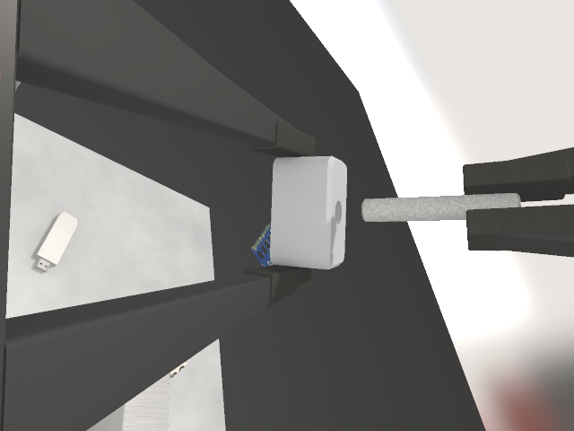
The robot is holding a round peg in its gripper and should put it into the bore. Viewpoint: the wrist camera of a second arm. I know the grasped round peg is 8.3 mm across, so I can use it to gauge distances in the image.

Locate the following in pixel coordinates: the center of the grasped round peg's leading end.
(363, 210)

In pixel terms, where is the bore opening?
(338, 212)

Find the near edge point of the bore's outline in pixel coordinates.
(335, 212)

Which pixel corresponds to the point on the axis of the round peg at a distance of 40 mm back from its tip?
(486, 206)

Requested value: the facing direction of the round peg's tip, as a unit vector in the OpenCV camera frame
[-0.91, 0.03, 0.41]

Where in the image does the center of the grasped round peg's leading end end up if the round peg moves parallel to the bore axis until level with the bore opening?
(336, 209)

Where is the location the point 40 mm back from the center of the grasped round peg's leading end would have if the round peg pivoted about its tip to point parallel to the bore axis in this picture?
(486, 213)

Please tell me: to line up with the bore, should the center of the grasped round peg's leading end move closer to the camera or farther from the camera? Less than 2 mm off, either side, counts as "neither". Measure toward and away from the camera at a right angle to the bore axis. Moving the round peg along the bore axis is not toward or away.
farther

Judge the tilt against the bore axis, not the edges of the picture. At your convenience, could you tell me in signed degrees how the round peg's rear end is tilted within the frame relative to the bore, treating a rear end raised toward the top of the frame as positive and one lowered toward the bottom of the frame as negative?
+3.2°
